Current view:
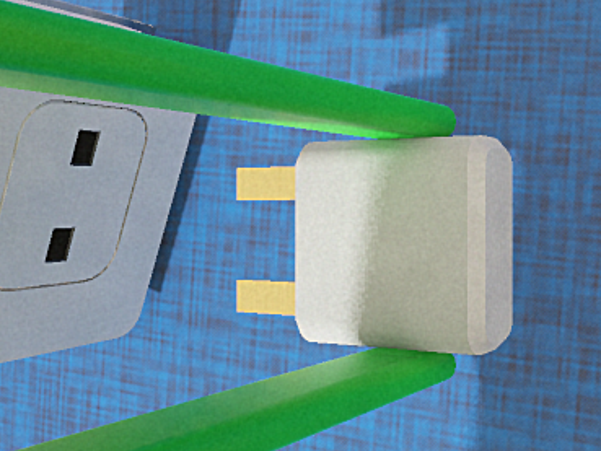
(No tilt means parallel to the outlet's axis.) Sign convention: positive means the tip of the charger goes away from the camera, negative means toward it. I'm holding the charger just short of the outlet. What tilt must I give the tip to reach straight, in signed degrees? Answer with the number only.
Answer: -11.4
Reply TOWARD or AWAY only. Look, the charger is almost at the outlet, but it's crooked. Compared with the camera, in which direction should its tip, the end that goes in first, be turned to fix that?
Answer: TOWARD
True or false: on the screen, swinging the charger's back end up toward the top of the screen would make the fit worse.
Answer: True
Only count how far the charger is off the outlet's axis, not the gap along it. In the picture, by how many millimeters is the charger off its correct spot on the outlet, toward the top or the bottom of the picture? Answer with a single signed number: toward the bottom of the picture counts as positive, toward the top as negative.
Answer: -6.2 mm
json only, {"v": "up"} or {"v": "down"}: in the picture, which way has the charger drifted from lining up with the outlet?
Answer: {"v": "up"}
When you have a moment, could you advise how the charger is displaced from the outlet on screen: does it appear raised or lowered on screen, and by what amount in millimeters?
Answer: Raised, 6.2 mm
